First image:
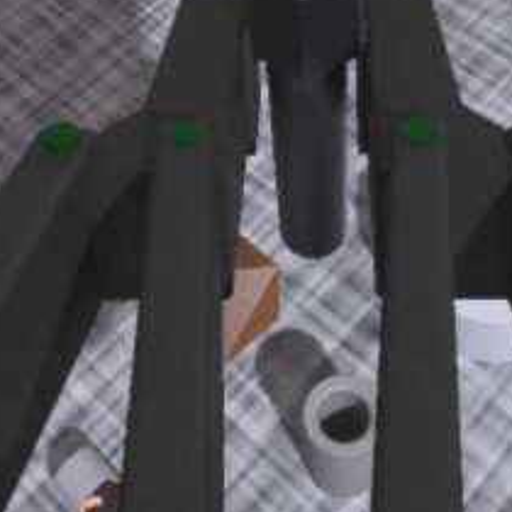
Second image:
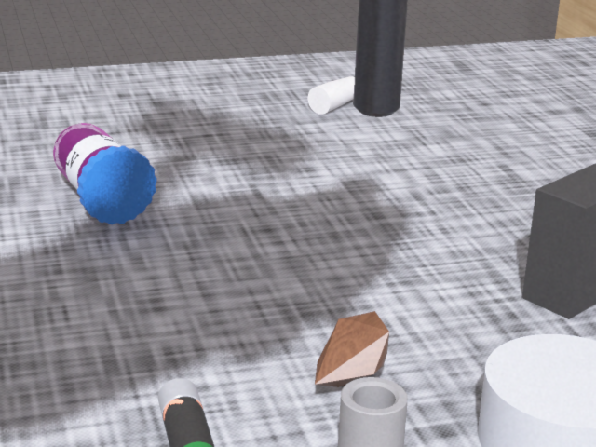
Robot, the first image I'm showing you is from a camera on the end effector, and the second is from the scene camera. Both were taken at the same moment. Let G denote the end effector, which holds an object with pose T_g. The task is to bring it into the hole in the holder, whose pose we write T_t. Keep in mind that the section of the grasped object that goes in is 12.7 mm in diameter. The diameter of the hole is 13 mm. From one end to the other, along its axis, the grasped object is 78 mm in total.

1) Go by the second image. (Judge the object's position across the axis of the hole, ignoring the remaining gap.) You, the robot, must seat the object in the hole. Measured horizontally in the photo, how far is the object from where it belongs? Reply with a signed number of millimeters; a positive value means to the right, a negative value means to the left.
-5 mm
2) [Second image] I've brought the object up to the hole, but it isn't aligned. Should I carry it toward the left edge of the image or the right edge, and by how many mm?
The right edge, 5 mm
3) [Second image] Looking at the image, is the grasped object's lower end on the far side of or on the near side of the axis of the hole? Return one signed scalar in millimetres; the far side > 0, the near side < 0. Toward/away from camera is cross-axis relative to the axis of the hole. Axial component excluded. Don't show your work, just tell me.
3
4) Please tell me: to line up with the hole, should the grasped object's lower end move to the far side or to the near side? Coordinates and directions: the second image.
near side
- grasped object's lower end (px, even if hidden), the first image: (313, 232)
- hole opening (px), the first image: (343, 414)
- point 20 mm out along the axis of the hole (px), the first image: (343, 381)
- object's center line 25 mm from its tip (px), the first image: (310, 160)
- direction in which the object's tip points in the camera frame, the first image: [0.03, 0.67, 0.75]
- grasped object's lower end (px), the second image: (376, 111)
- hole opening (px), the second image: (374, 394)
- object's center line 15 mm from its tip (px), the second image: (379, 57)
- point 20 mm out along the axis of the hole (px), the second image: (378, 337)
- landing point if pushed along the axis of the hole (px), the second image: (358, 388)
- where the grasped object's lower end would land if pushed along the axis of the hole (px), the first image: (320, 412)
